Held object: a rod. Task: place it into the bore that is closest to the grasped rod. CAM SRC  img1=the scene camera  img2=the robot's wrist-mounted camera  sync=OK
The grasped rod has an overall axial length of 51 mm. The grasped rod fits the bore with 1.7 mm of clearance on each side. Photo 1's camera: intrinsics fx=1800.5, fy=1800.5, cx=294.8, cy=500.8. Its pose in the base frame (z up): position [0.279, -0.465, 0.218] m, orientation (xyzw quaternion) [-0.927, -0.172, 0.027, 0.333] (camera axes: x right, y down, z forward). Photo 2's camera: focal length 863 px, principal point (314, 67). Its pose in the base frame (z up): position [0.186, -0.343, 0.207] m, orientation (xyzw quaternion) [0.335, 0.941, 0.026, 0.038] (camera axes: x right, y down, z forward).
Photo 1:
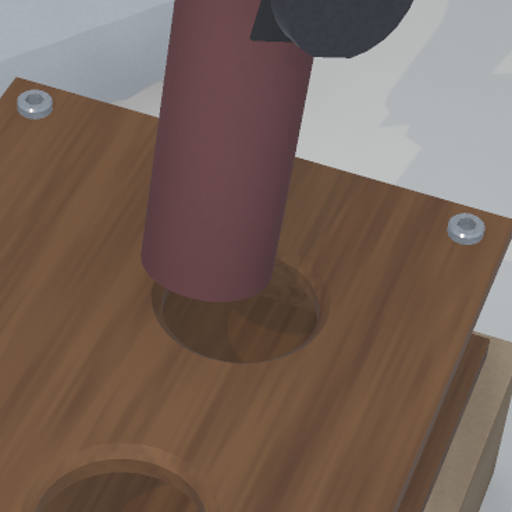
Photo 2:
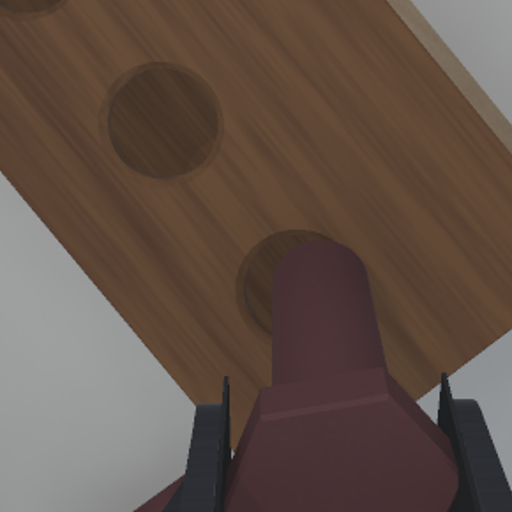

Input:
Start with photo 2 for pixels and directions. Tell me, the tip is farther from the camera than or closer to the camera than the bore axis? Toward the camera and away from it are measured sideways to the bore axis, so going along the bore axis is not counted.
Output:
Closer
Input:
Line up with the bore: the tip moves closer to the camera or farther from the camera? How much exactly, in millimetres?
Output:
3.4 mm farther
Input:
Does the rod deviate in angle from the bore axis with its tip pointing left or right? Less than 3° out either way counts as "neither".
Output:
Left
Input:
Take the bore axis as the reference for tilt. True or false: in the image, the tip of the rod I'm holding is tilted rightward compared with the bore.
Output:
False
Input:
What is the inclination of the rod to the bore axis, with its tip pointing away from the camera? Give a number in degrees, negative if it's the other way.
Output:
-9
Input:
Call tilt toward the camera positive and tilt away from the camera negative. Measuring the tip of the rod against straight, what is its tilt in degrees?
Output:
+9°
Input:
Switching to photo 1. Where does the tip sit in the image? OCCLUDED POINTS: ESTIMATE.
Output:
(207, 263)
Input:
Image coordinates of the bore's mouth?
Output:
(241, 298)
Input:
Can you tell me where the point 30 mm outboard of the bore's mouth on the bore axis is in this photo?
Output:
(251, 109)
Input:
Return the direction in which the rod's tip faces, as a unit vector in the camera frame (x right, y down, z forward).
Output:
[-0.17, 0.75, 0.65]
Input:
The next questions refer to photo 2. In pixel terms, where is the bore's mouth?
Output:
(298, 291)
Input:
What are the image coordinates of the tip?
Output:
(320, 283)
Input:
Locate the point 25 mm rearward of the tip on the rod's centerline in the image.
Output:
(328, 368)
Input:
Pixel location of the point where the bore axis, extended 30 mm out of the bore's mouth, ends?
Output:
(283, 361)
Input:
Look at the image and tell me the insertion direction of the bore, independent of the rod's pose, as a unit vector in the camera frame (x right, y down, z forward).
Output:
[0.05, -0.07, 1.00]
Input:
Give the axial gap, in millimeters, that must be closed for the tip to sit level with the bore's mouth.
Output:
3.8 mm
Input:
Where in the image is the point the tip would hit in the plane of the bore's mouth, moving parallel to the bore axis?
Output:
(321, 277)
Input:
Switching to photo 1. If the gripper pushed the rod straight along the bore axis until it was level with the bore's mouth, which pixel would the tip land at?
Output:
(206, 284)
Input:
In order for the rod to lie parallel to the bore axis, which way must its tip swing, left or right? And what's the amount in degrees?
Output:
6° right
